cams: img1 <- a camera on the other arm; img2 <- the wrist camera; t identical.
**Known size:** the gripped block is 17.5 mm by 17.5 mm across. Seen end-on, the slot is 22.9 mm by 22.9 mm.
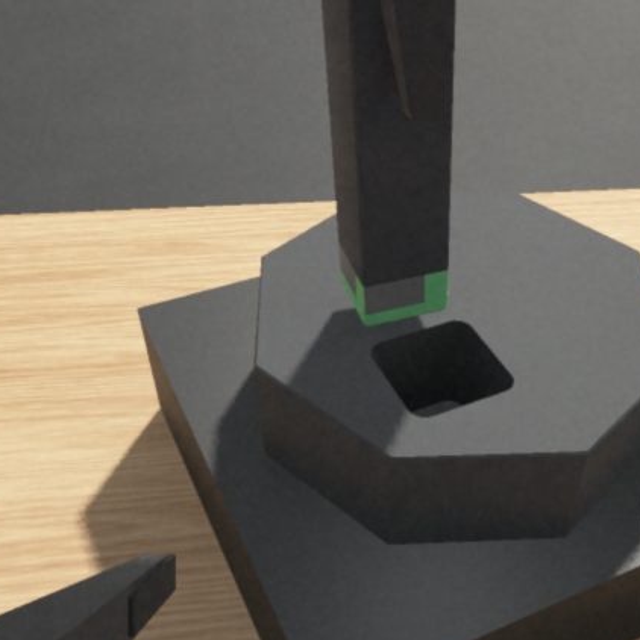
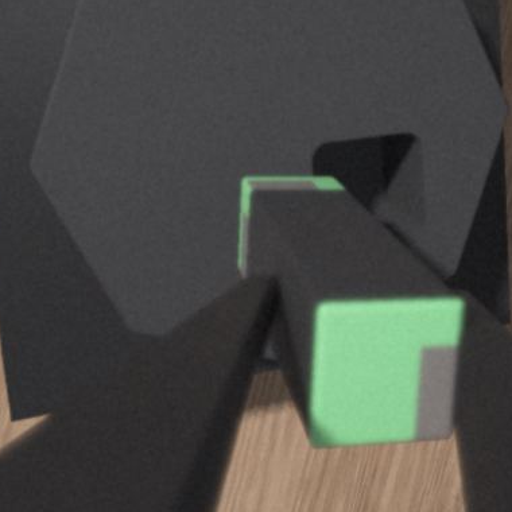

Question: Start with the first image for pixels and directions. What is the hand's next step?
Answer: Swing the gripped block's back end 3° right and 2° towards the camera, pivoting on its tip. Roll it 7° counterclockwise, as seen from its back end. Move the gripped block 10.5 mm right and 15.3 mm towards the camera. Then slide it straight in.
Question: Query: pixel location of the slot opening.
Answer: [441, 366]
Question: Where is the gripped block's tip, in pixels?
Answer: [393, 295]
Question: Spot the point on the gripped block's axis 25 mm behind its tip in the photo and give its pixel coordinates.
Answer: [390, 187]
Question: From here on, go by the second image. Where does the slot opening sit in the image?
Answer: [370, 194]
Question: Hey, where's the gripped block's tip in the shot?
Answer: [286, 222]
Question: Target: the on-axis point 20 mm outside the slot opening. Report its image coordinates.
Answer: [408, 219]
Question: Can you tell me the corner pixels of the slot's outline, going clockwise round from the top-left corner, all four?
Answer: [310, 144], [421, 130], [427, 241], [319, 258]
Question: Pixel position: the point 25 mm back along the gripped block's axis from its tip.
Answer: [316, 266]
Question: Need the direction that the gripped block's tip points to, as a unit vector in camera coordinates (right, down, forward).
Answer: [-0.23, -0.17, 0.96]
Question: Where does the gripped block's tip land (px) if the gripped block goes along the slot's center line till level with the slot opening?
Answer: [280, 215]
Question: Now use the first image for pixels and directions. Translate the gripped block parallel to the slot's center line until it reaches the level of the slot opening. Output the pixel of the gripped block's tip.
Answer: [392, 313]
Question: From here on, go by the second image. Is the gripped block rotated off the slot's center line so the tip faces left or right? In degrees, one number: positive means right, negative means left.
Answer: 3
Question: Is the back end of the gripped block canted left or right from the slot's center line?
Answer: left
